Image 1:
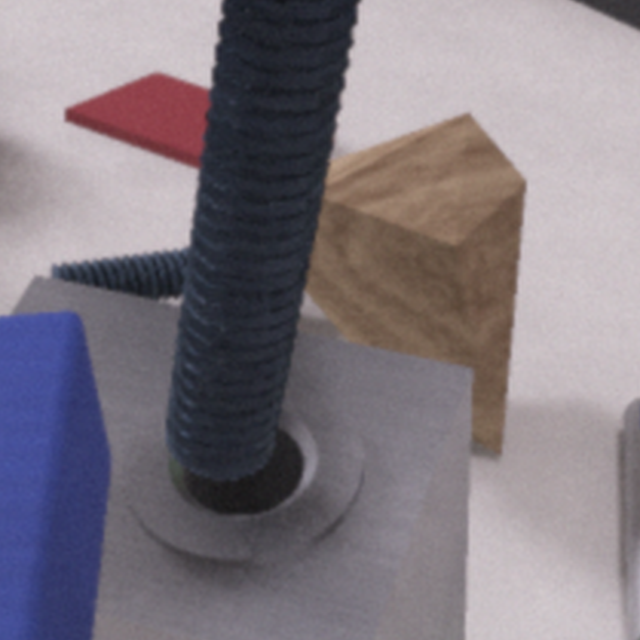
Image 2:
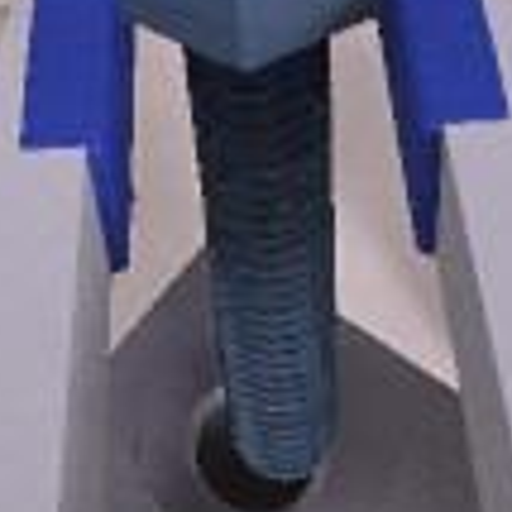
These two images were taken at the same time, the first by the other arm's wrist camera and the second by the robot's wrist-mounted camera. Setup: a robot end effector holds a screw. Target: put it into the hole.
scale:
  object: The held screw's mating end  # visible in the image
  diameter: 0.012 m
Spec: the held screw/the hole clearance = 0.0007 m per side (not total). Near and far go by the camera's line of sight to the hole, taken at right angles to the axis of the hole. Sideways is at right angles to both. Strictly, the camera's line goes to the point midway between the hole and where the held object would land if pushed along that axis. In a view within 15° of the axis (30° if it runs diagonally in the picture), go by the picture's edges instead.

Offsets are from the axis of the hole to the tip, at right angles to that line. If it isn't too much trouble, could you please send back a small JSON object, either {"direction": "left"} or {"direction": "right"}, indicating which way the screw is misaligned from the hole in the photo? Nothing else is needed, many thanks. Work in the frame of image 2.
{"direction": "right"}

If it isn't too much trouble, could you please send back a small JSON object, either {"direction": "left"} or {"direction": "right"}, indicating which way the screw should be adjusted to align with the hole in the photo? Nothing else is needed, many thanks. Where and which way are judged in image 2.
{"direction": "left"}

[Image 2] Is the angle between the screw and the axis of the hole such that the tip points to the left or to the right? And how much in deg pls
Right, 11.4°

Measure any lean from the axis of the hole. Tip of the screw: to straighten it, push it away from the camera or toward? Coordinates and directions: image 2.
Toward

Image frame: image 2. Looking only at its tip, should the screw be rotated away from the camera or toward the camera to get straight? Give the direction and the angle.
Toward the camera, 5.2°
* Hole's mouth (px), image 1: (242, 458)
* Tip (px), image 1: (218, 441)
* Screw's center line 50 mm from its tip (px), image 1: (284, 43)
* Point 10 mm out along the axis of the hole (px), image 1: (234, 398)
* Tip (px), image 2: (284, 428)
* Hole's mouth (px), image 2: (257, 447)
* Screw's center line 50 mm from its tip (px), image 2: (262, 129)
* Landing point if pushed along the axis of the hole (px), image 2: (277, 447)
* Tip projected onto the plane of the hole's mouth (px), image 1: (222, 464)

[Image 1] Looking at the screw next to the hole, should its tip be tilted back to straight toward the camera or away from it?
Its tip should be tilted back away from the camera.

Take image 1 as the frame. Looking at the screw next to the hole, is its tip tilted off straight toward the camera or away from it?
Its tip is tilted off toward the camera.
